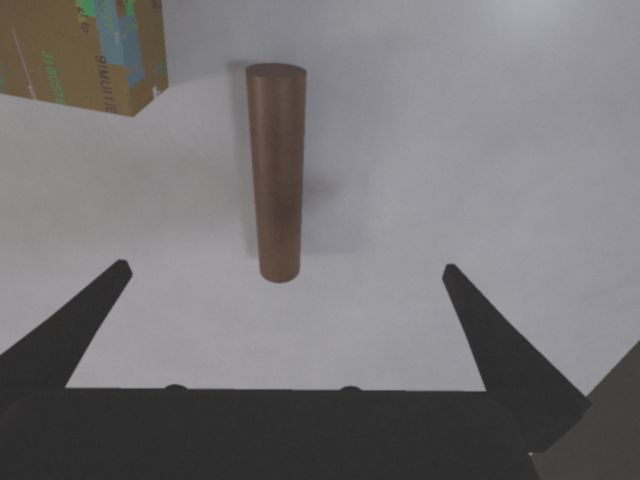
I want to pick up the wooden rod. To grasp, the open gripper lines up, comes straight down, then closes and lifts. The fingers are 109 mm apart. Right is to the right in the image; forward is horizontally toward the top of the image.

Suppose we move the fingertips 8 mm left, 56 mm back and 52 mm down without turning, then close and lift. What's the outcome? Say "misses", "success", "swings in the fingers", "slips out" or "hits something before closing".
misses

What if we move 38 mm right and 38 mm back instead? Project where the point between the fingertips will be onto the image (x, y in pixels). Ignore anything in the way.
(384, 334)

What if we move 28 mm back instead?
(291, 319)

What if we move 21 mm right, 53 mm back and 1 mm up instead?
(342, 356)

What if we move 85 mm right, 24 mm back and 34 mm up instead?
(555, 398)

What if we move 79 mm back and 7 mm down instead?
(297, 370)

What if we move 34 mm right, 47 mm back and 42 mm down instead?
(363, 277)

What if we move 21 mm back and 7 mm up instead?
(289, 321)
